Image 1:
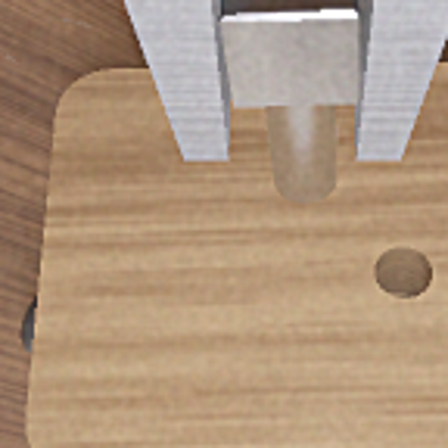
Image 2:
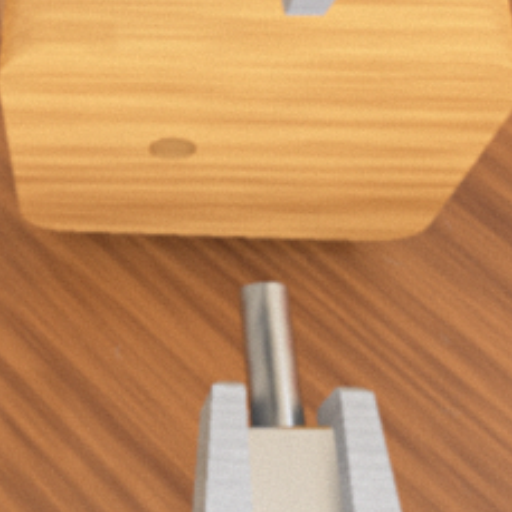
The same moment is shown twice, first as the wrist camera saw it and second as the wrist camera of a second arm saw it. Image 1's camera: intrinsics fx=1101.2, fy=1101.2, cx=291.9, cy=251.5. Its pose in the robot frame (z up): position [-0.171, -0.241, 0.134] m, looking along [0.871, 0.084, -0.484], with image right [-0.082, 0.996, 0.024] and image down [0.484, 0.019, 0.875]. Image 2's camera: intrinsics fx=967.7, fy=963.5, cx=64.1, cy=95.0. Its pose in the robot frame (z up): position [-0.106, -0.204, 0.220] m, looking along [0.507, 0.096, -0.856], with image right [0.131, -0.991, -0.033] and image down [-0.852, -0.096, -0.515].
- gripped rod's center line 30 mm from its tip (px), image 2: x=282, y=467
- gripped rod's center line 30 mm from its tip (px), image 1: x=294, y=30
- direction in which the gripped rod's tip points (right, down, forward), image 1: [0.05, 0.49, 0.87]
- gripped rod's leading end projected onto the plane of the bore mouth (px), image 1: x=303, y=271
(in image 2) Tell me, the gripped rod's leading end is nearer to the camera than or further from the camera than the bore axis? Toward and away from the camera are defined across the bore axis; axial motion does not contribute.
further
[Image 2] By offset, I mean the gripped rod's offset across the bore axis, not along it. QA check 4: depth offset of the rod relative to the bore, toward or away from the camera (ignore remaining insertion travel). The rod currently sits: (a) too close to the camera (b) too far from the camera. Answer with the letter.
b
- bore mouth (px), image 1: x=403, y=272
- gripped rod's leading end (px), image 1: x=305, y=175
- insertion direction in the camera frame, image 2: [0.05, -0.86, 0.51]
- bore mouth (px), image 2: x=172, y=148
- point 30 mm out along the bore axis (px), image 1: x=422, y=169
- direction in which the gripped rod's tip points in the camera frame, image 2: [0.00, -0.86, 0.50]
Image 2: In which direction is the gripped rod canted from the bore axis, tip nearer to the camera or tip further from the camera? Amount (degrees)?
nearer, 1 deg
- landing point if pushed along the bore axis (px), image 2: x=254, y=152
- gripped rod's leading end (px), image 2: x=262, y=291
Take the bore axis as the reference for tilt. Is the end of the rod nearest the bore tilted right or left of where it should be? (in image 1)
right
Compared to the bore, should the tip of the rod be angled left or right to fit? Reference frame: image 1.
Left.
